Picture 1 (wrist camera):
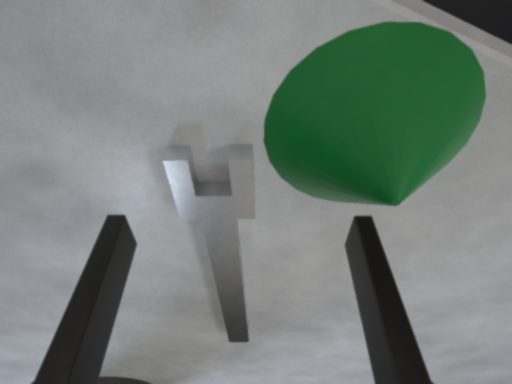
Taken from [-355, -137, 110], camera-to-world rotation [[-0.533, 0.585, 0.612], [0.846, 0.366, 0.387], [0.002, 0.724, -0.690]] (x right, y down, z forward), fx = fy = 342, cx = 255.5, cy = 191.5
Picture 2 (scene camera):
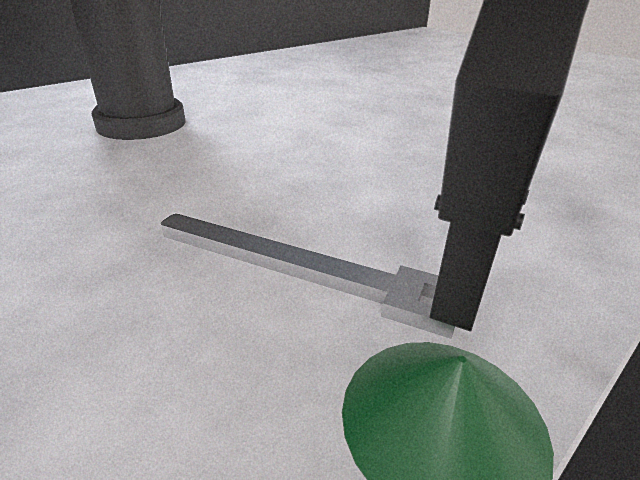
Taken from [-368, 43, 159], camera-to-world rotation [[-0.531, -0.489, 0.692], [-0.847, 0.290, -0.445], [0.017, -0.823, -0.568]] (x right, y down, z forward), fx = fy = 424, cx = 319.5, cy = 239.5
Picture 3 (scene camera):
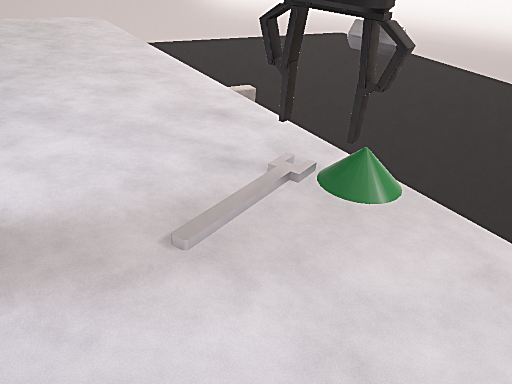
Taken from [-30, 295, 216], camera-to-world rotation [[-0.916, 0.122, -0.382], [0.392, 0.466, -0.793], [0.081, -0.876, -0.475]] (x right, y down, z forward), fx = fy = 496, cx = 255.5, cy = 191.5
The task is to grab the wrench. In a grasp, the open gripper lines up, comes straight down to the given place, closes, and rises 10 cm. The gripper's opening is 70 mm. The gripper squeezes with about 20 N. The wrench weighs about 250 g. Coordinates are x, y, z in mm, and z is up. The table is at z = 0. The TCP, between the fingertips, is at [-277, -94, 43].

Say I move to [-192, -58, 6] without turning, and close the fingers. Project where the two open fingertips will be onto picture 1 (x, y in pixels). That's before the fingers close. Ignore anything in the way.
[163, 275] and [281, 275]

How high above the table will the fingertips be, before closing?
6 mm

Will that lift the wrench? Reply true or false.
true
